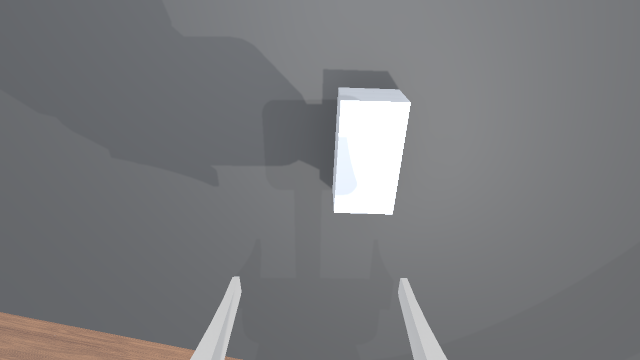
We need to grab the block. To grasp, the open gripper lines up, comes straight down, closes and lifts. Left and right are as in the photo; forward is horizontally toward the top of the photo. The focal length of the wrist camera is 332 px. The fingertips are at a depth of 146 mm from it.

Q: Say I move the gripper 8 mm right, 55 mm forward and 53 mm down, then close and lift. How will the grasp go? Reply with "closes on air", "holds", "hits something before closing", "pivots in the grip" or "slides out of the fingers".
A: holds
